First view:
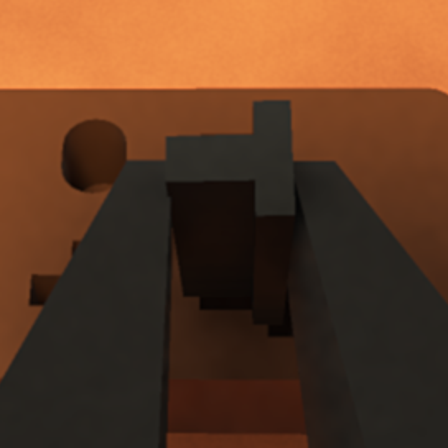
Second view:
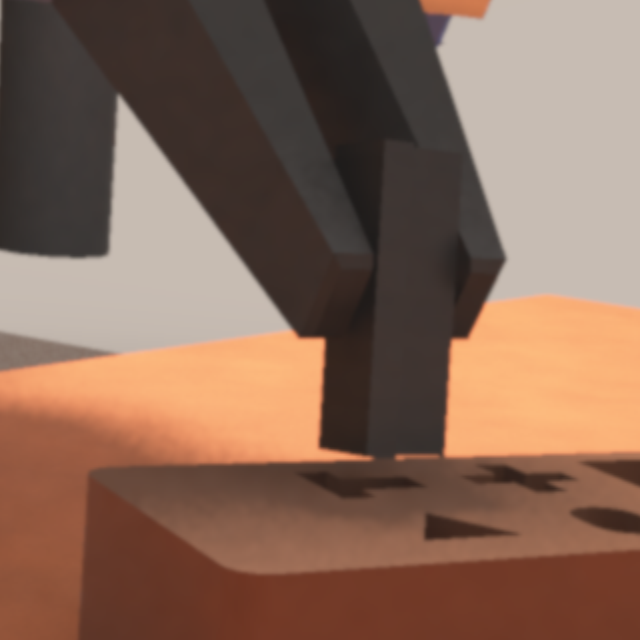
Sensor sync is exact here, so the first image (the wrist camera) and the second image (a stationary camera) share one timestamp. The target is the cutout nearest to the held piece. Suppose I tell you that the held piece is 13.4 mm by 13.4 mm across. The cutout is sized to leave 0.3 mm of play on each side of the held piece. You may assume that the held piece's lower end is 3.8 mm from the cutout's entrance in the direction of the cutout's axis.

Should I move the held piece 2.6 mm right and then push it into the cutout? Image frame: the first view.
No. Tilt the held piece's rear end 8 deg to the far side, pivoting on its tip. Then make that move, and guide it straight in.
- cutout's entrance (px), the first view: [249, 290]
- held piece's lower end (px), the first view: [232, 278]
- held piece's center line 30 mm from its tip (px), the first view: [229, 191]
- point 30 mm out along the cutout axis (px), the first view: [261, 176]
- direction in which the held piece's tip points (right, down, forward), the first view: [0.07, 0.38, 0.92]
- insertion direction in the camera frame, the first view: [0.03, 0.51, 0.86]
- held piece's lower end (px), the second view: [388, 454]
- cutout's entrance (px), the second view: [368, 483]
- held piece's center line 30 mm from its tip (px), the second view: [402, 218]
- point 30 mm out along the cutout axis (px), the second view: [388, 248]
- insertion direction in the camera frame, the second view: [-0.11, 0.98, 0.17]
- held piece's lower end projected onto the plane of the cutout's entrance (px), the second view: [386, 483]
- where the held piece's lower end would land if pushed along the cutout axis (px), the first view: [231, 290]
